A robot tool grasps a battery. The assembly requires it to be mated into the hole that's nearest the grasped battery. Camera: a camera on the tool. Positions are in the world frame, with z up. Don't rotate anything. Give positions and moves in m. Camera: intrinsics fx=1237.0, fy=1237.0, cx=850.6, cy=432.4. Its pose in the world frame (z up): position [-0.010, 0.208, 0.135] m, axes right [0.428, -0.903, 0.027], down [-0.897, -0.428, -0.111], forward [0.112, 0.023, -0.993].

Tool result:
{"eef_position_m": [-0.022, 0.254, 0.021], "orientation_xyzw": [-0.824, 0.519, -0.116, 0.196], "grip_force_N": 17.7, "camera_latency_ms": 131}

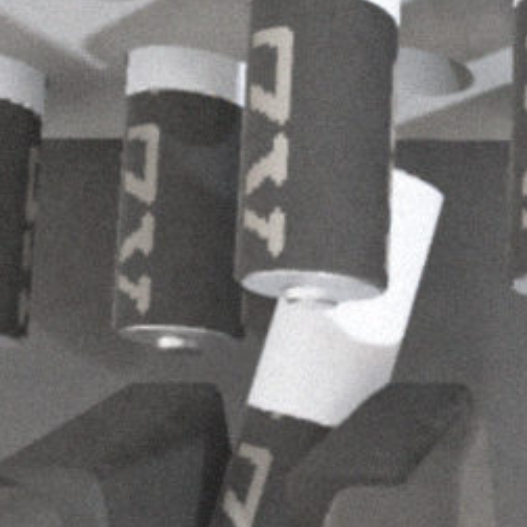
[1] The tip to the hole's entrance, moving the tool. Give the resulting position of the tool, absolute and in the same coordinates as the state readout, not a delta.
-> [-0.012, 0.257, 0.020]

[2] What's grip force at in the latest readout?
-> 17.7 N
